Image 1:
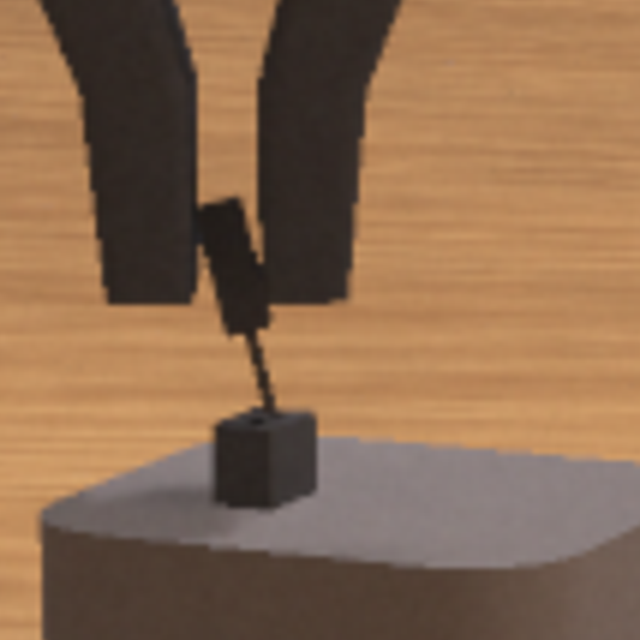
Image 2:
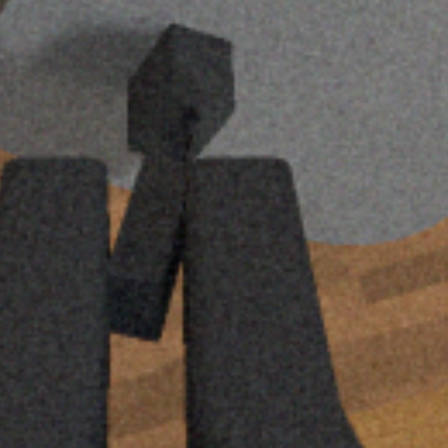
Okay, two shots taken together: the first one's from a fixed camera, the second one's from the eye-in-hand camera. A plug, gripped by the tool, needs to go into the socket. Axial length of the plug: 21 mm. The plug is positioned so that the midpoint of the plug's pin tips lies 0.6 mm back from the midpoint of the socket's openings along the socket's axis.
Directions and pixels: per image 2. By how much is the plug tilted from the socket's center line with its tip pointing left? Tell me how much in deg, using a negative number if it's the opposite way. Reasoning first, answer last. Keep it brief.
Tip at (188, 124)
20 mm back along its center line: (135, 298)
If it were straight, that would be at (194, 322)
The difference has a component of 57.6 px left
At about 12.29 px/mm, that's 57.6 / 12.29 = 4.7 mm
Its rear end leans asin(4.7 / 20) = 14° that way, so its tip points right
So: -14

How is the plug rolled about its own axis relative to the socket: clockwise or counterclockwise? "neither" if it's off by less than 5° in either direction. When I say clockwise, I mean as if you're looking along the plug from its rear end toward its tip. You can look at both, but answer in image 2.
counterclockwise

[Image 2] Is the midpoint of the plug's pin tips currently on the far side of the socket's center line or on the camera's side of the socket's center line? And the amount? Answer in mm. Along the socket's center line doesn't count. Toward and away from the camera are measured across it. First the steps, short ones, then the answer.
Image 2: tip at (188, 124), socket at (180, 129)
Image 1: tip at (270, 409), socket at (263, 418)
Let g be the gap along the axis, d the offset away from image 2's camera, and s the offset to the right in image 2
s ≈ 0.7 mm
In image 2 it looks -0.4 mm out along the axis: 0.8 g + 0.61 d = -0.4
In image 1 it looks 0.8 mm out along the axis: 0.98 g - 0.19 d = 0.8
Solving: g = 0.5 mm, d = -1.4 mm
So: 1.4 mm to the camera's side

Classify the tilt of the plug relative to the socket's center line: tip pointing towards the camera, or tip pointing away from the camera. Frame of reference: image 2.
away

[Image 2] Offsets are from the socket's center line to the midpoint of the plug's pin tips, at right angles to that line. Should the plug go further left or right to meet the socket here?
left

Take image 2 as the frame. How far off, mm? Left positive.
-0.7 mm
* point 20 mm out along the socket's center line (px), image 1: (260, 215)
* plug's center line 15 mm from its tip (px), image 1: (232, 261)
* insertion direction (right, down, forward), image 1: [0.01, 0.96, 0.28]
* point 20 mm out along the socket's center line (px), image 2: (185, 325)
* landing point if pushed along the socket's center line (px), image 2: (188, 119)
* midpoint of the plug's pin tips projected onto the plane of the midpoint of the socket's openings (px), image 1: (271, 415)

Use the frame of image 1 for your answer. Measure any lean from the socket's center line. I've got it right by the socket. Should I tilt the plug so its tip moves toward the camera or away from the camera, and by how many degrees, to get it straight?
Tip away from the camera, 8°

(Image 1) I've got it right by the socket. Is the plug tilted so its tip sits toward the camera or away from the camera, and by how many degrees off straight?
Tip toward the camera, 8°
